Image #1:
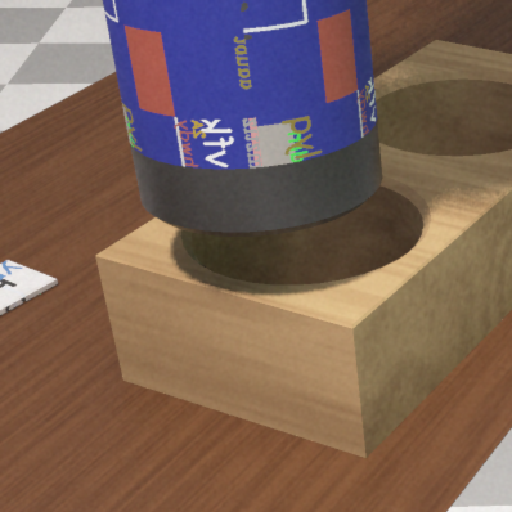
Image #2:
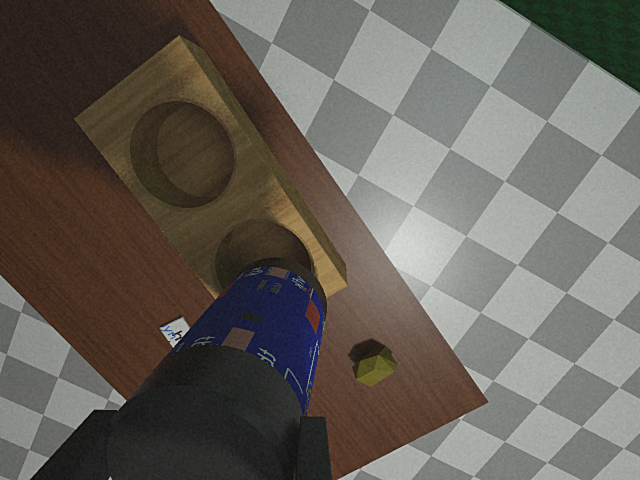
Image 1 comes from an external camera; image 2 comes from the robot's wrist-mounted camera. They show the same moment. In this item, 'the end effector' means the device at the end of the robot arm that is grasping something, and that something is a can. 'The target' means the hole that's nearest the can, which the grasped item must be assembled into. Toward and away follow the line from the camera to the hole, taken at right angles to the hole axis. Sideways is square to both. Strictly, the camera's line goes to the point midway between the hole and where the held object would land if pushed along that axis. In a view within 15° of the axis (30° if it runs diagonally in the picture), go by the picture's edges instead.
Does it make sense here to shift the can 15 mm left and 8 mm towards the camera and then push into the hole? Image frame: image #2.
No. Swing the can's back end 4 deg right, pivoting on its leading end. Then make that move, and guide it straight in.
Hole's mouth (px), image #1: x=307, y=222
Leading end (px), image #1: x=264, y=191
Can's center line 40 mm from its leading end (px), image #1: x=240, y=18
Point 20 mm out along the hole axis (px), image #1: x=299, y=148
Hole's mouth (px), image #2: x=262, y=269
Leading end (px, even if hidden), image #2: x=278, y=303
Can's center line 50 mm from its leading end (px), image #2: x=253, y=354
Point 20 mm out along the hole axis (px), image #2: x=255, y=283
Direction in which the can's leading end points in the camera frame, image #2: [0.11, -0.27, 0.96]
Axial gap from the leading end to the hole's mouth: 17 mm
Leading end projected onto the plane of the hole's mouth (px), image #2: x=282, y=290
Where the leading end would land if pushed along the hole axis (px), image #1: x=273, y=254
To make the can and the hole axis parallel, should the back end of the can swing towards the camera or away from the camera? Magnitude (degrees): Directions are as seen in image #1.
Towards, 4 deg
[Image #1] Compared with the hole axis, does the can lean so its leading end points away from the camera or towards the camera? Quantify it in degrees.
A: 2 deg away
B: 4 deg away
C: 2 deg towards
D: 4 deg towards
D
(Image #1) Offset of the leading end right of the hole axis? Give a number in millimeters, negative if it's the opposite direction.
-9
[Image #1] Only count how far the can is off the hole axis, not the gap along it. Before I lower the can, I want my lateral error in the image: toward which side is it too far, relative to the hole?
The left.
